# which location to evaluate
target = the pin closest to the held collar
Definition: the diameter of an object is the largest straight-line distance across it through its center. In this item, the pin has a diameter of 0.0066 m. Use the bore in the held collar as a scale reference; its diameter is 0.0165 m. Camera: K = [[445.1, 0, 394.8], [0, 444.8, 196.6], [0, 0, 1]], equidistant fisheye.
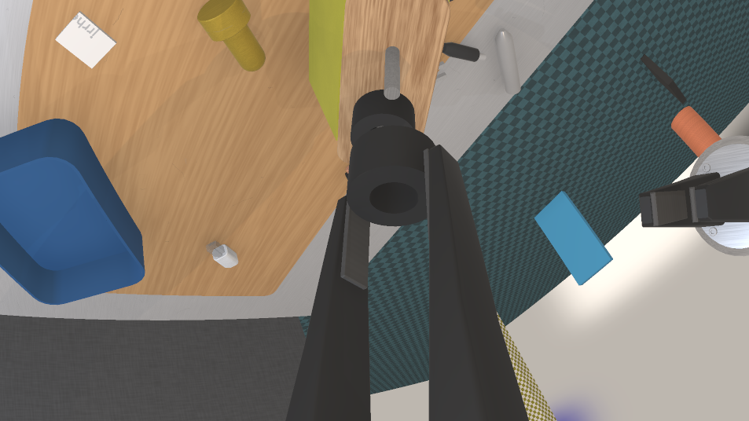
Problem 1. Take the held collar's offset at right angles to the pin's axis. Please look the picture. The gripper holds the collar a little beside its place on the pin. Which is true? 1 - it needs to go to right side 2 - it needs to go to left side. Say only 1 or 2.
2
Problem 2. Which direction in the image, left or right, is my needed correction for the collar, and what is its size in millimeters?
Left, 1 mm
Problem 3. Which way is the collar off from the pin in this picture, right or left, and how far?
Right, 1 mm
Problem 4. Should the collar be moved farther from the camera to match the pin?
No
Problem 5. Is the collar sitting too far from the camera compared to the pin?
Yes
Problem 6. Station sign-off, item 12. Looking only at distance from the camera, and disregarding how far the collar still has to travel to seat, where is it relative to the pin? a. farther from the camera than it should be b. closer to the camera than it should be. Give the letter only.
a
